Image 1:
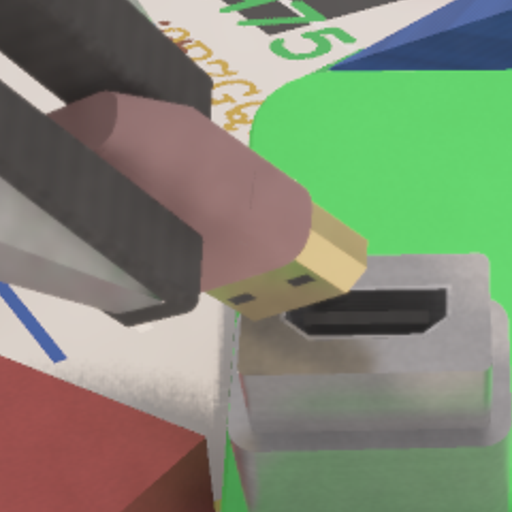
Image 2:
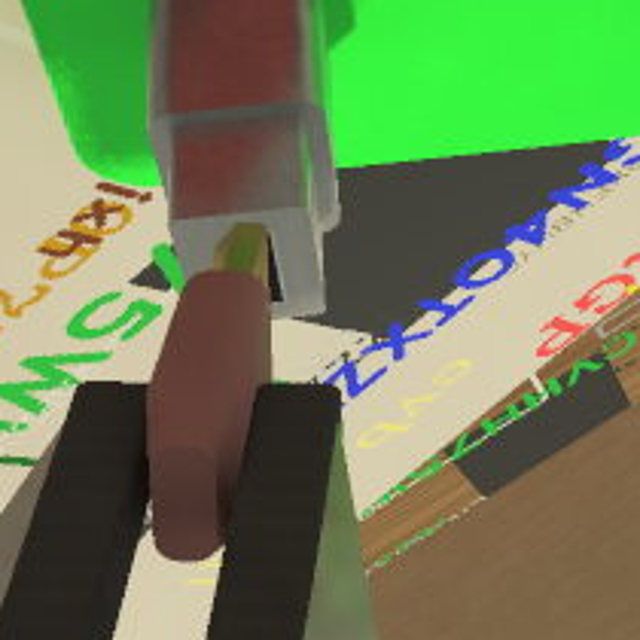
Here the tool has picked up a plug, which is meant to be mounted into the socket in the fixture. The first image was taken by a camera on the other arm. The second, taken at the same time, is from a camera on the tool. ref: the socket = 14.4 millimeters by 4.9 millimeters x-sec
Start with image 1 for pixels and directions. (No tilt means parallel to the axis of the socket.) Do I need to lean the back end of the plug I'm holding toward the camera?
No.
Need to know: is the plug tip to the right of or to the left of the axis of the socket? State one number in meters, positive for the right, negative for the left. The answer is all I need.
-0.0053
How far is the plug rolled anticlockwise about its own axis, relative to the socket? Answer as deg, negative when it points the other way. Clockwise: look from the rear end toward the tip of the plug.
-2
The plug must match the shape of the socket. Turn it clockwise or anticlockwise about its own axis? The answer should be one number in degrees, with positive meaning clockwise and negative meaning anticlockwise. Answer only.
-2
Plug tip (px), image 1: (302, 285)
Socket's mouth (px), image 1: (366, 312)
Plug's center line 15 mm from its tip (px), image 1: (189, 214)
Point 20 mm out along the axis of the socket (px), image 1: (353, 172)
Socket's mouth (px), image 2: (250, 270)
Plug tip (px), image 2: (244, 289)
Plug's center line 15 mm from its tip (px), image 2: (216, 389)
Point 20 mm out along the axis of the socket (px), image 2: (256, 478)
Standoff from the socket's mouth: 0.0046 m
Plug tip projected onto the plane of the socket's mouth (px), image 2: (243, 243)
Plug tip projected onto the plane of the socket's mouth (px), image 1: (306, 314)
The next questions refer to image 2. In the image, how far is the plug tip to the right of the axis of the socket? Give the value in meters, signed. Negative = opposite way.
-0.0006
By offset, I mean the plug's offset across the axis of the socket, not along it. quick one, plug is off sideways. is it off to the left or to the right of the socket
to the left
